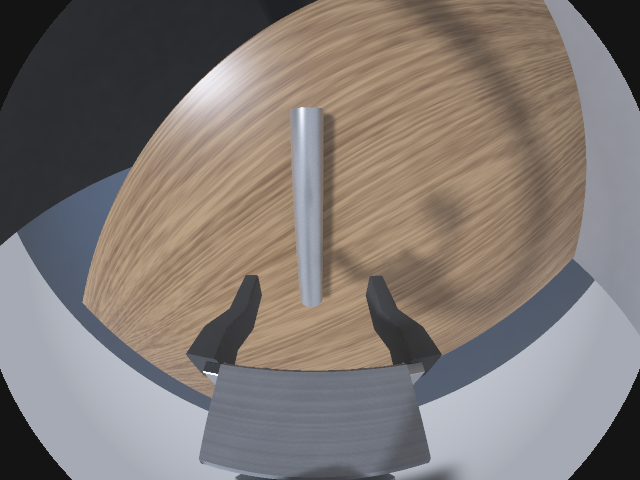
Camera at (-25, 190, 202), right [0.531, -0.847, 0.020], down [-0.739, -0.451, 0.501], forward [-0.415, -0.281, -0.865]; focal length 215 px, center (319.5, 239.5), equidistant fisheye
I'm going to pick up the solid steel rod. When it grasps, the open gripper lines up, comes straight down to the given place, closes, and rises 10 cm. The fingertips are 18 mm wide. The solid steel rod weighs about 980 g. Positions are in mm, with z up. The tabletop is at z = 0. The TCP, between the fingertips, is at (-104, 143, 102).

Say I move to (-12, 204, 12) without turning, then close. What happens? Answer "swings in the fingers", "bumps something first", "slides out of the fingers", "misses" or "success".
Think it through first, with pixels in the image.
Open fingertips: (268, 107) and (350, 107)
Their height above the table: 12 mm
Way in: clear.
The fingers overlap it by 15 mm from their tips.
Width at the pads: 27 mm
Once gripped, the pads press on it head-on.
Weight: about 980 g
Center of mass: (308, 221), 103 mm horizontally from the middle of where it's gripped
That's more twist than the pads can resist.
Answer: swings in the fingers
